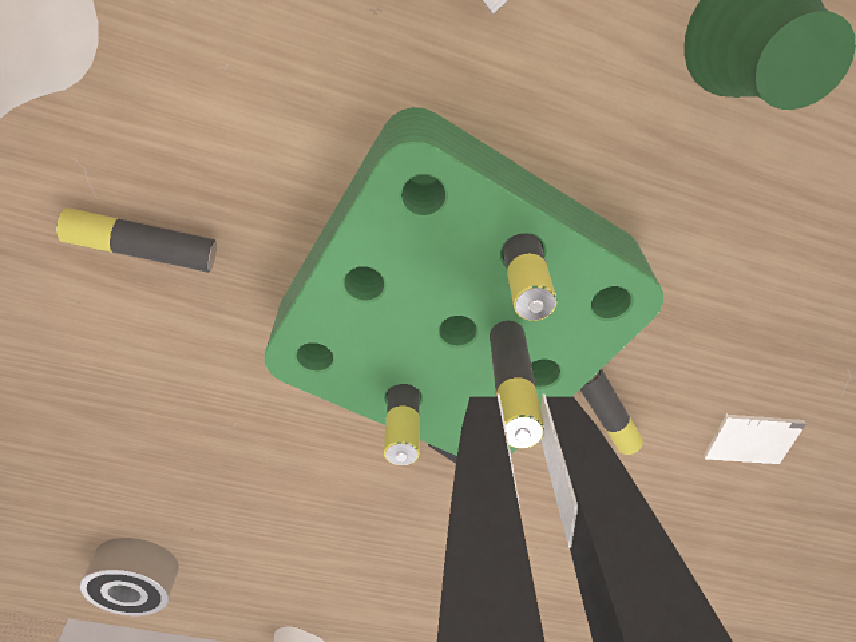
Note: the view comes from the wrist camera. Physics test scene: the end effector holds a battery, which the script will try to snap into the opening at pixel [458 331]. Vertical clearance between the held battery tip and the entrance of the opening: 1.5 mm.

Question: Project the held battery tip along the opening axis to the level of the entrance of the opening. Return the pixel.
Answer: [506, 331]
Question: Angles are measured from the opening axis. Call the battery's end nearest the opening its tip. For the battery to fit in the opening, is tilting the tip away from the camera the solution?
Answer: No
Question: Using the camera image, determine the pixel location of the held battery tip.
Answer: [507, 335]
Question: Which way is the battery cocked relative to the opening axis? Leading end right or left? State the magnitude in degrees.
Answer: right, 1 deg
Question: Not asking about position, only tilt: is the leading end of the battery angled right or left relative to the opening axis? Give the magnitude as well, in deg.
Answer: right, 1 deg
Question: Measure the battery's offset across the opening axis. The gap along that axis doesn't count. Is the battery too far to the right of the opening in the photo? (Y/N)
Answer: Y
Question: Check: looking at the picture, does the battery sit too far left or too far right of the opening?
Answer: Too far right
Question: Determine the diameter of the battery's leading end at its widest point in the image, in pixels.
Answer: 34 px
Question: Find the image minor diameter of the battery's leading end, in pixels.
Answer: 28 px
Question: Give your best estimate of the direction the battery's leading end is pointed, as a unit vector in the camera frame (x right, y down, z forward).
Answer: [0.03, -0.52, 0.85]
